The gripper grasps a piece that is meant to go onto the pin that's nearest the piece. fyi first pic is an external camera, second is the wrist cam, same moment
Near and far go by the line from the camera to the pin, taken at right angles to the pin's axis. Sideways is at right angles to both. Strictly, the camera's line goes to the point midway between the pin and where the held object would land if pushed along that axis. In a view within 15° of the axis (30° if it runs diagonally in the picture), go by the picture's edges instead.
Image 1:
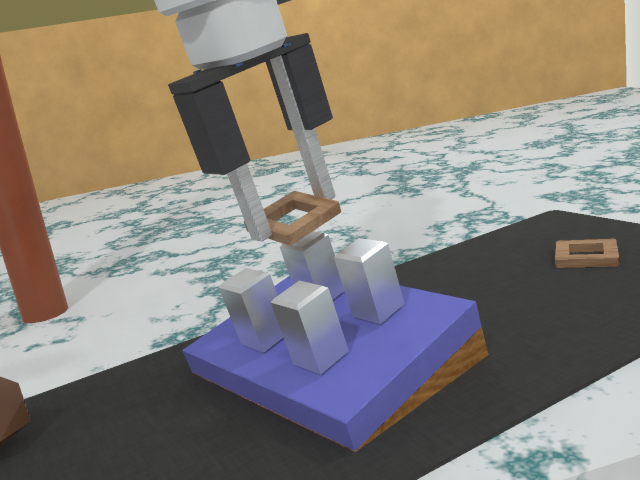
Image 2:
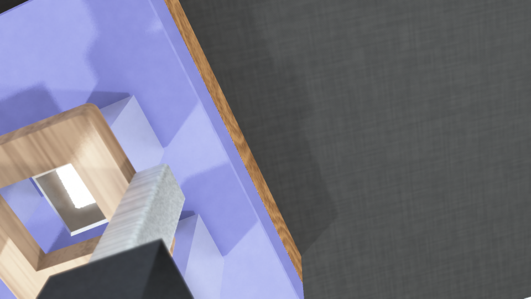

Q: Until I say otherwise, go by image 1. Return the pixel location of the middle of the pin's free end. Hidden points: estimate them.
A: [302, 238]
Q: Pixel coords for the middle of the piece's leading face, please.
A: [293, 221]
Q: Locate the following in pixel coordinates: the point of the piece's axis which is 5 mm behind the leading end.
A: [291, 214]
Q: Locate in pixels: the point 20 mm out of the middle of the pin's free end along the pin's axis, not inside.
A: [293, 209]
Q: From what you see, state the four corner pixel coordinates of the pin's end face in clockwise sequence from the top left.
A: [282, 243], [303, 229], [323, 232], [302, 246]
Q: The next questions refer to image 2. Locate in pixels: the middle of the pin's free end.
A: [82, 194]
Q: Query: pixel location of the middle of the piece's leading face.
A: [61, 203]
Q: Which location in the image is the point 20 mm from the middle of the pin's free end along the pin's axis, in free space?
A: [57, 233]
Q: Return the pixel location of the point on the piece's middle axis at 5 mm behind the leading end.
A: [54, 215]
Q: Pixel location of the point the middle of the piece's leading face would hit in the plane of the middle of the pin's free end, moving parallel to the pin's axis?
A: [75, 183]
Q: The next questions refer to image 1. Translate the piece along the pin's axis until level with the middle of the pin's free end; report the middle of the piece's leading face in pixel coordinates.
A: [299, 237]
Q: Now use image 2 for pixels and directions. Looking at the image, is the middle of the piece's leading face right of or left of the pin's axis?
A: Left
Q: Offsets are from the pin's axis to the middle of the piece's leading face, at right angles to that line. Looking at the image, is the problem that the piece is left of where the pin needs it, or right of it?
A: It's left of it.
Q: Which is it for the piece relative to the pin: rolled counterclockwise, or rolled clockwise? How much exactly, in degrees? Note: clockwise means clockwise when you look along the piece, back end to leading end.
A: Clockwise, 2°
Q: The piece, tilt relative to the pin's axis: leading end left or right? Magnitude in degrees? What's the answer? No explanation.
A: Left, 4°
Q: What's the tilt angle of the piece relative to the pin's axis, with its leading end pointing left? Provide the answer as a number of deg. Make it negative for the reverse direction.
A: 4
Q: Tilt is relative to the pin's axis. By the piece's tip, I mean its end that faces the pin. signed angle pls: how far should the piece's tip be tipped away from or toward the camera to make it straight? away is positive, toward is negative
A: +4°
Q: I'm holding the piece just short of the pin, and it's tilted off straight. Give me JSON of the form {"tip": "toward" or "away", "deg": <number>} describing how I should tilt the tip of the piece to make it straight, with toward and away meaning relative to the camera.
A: {"tip": "away", "deg": 4}
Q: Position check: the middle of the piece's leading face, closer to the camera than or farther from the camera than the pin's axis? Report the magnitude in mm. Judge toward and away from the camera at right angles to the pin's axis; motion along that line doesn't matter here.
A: Closer, 1.9 mm
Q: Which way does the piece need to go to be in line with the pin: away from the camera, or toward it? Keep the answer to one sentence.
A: It needs to go away from the camera.
